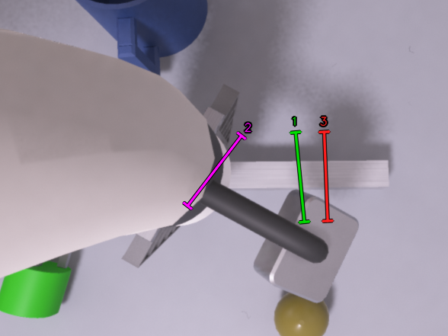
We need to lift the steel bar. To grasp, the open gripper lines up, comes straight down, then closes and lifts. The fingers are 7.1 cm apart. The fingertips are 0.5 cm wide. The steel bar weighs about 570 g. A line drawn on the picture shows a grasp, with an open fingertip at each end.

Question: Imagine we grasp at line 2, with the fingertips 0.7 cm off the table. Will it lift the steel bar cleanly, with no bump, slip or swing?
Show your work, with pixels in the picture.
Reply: Open fingertips: (187, 205) and (241, 135)
Way in: clear.
The fingers overlap it by 2.0 cm from their tips.
They meet a corner or a slope.
That's too steep for friction to hold.
Answer: No.
